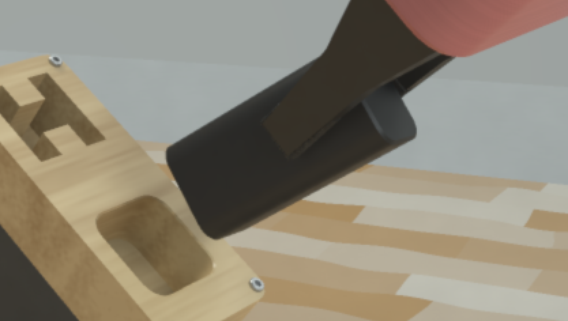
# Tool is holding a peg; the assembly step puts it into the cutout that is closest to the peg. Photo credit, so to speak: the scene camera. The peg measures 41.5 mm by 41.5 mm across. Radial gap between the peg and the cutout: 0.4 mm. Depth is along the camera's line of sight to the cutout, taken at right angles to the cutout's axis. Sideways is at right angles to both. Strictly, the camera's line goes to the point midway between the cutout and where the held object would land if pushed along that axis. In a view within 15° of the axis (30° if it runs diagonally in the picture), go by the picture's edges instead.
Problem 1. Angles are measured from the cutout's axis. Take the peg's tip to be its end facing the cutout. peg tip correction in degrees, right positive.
21

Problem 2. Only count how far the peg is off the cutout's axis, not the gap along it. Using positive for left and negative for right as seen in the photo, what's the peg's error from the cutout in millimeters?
-2.5 mm

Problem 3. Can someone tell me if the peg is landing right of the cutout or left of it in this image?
It's landing right of it.

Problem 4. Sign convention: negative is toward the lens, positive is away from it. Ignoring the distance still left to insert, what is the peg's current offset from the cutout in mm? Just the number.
19.8
